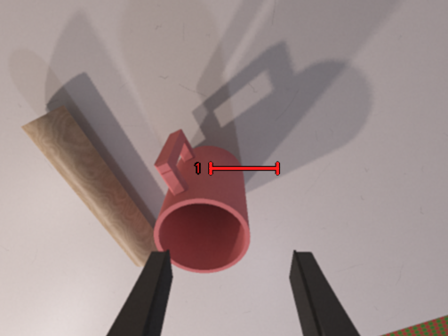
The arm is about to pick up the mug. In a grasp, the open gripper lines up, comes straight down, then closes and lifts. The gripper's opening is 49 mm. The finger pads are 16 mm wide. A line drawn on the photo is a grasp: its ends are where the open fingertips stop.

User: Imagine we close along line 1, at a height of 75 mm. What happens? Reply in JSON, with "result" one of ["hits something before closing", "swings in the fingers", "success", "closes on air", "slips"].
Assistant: {"result": "closes on air"}
